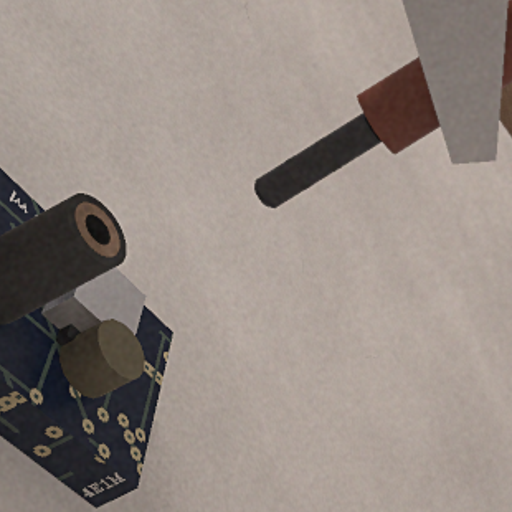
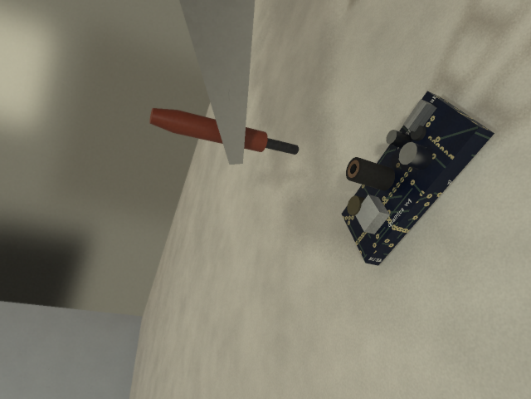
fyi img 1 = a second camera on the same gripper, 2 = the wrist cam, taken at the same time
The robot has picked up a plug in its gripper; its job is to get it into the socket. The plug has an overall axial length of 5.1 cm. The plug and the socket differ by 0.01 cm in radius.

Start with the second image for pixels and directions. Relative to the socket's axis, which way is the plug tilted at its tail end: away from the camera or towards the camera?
towards
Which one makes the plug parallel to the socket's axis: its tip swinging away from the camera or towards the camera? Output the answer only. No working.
towards
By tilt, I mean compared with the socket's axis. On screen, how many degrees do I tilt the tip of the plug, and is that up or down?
3°, down
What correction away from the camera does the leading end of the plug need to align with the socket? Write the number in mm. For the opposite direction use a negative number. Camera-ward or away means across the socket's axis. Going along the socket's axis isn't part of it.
-6.9
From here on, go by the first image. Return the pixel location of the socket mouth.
(97, 229)
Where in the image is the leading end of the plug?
(261, 196)
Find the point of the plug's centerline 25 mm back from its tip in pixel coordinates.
(468, 67)
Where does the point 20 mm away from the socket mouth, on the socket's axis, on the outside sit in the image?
(249, 147)
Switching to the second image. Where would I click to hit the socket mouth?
(353, 168)
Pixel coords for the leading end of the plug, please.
(297, 150)
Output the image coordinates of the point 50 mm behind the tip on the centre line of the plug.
(154, 116)
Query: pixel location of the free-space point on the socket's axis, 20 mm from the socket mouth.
(305, 153)
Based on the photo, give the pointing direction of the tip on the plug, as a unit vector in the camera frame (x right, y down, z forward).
[0.89, 0.14, 0.44]
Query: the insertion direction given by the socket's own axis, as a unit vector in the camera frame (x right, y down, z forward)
[0.92, 0.23, 0.33]
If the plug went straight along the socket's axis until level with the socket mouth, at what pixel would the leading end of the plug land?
(344, 164)
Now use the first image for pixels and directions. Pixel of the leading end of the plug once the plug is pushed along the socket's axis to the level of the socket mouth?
(101, 281)
